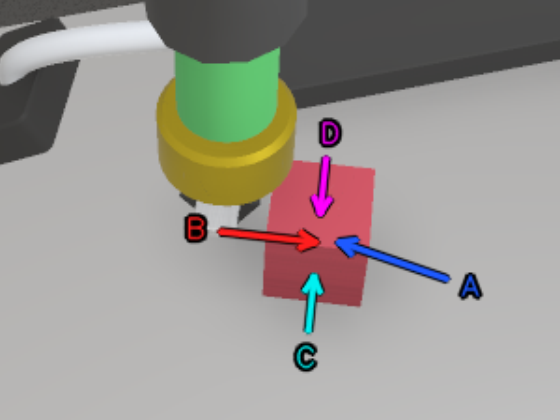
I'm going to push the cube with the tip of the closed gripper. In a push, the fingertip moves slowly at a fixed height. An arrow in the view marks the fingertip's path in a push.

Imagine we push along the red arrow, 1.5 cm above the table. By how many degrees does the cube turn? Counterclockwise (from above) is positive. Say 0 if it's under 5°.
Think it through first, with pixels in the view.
The push goes from (221, 231) to (315, 242).
In the view, it goes mostly right.
The center of mass is at (318, 232). Projected to the push's height, it's at (317, 243).
The push's line passes through the center of mass.
Pushing right, through the center of mass, slides it with almost no turn.
Answer: 0
